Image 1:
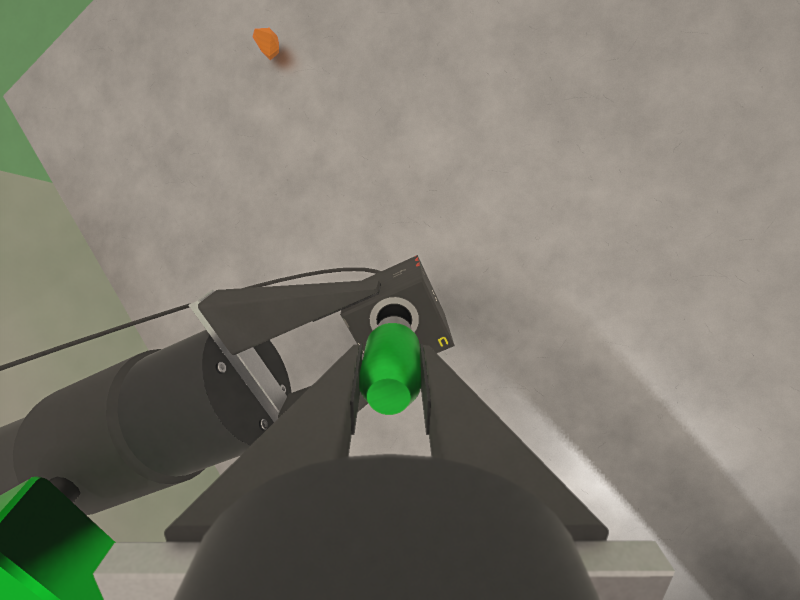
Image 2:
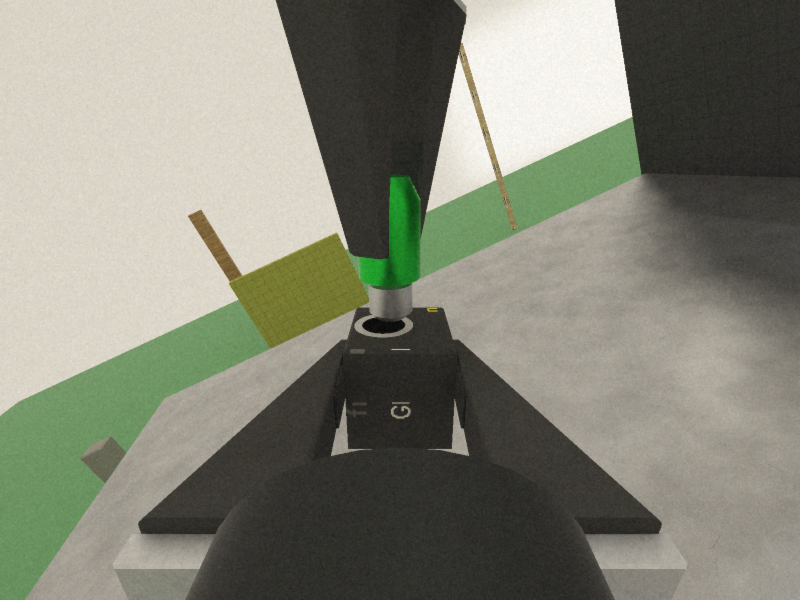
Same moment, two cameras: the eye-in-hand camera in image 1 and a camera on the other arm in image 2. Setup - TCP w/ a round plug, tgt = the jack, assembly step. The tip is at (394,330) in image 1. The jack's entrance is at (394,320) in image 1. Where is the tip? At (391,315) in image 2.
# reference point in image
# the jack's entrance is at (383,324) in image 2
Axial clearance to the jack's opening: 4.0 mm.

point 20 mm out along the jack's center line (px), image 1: (394,342)
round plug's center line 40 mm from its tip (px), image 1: (389,387)
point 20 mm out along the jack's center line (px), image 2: (382,268)
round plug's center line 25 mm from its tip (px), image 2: (388,242)
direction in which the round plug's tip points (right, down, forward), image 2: [0.02, 0.93, 0.37]
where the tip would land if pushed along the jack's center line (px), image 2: (391,326)
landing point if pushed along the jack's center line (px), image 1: (394,326)
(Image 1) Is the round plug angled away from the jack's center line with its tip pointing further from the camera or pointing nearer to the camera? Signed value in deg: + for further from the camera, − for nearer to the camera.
0
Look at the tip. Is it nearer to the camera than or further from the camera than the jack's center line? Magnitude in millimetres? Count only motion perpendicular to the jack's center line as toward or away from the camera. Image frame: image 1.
further, 3 mm
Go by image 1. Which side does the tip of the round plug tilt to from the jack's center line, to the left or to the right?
right
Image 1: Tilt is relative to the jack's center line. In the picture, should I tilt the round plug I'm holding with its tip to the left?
Yes
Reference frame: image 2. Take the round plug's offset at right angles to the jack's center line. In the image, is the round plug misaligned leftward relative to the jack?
No
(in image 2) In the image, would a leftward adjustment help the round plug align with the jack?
Yes
